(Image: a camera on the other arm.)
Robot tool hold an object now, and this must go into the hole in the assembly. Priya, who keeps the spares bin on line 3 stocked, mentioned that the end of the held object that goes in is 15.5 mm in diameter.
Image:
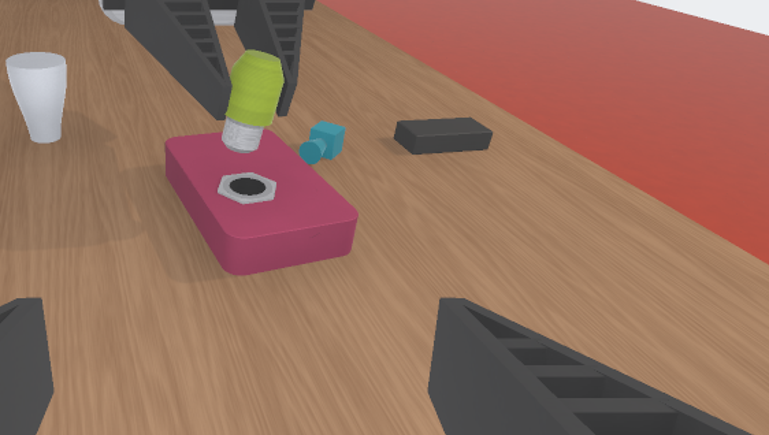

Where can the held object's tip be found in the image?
[238, 147]
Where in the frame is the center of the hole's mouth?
[247, 186]
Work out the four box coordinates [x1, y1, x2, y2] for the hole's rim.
[229, 177, 265, 195]
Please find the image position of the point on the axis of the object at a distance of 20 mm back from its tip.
[250, 101]
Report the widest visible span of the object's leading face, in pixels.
26
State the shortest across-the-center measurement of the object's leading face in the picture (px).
9
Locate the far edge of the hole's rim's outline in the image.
[248, 177]
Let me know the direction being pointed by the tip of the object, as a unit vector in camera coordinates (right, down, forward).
[-0.25, 0.85, 0.47]
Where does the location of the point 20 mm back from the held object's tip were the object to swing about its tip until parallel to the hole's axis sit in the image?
[241, 101]
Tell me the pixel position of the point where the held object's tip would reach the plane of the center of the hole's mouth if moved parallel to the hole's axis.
[235, 185]
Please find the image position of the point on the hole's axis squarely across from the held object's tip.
[250, 148]
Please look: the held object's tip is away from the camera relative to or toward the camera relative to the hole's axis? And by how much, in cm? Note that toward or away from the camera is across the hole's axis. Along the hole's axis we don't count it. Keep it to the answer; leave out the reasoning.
0.03 cm away
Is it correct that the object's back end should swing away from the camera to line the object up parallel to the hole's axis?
No
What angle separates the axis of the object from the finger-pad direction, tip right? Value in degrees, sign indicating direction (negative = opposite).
-11
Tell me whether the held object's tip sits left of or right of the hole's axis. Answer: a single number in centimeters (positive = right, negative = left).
-0.51
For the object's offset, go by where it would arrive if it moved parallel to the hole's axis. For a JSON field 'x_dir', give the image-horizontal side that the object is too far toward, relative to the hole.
left
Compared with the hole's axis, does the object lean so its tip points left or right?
Left
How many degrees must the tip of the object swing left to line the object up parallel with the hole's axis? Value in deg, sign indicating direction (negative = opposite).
-11
